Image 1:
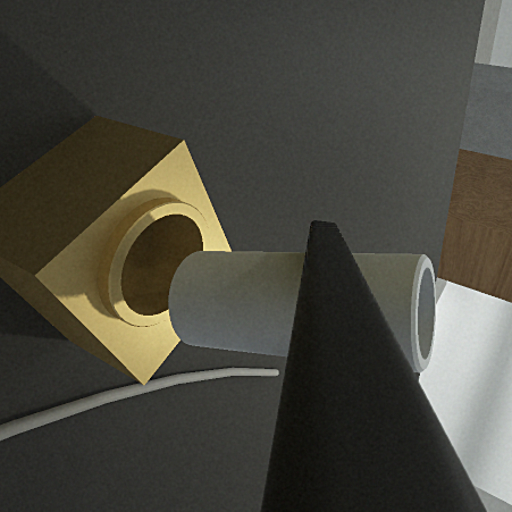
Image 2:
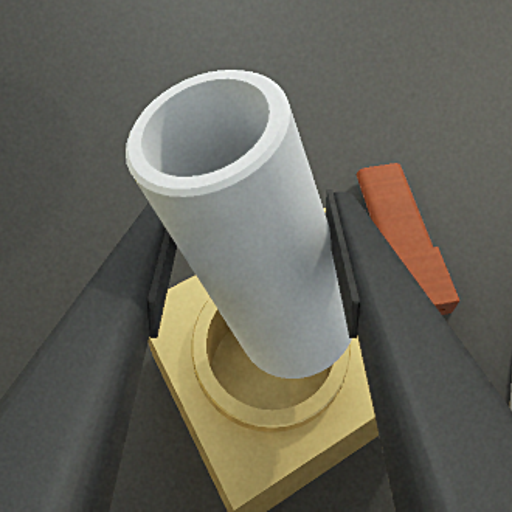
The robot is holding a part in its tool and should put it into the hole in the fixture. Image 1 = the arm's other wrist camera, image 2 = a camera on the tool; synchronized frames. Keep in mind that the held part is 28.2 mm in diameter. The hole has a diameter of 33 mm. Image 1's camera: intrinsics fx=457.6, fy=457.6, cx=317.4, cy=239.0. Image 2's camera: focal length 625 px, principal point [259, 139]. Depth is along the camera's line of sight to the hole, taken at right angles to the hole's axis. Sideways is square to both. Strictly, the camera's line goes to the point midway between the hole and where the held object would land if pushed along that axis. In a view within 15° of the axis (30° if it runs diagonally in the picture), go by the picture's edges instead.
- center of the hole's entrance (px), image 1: [166, 265]
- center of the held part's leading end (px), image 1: [201, 297]
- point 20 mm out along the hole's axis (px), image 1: [216, 287]
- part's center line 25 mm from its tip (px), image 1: [274, 302]
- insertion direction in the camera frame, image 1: [-0.86, -0.30, 0.41]
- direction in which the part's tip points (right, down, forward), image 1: [-0.91, 0.00, 0.40]
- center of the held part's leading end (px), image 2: [296, 319]
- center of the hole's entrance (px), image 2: [270, 341]
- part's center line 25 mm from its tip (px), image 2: [269, 263]
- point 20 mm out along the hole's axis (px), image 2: [273, 310]
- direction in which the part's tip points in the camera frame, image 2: [0.27, 0.67, 0.69]
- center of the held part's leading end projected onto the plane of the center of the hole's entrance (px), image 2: [293, 341]
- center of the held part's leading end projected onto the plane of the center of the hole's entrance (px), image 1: [166, 281]
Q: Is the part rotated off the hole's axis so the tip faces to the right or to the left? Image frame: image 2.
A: right
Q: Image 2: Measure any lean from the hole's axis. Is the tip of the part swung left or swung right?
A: It's swung right.
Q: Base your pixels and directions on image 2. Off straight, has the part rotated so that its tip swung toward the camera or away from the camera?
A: Toward the camera
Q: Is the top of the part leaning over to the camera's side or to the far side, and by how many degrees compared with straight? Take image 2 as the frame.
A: To the far side, 4 degrees.
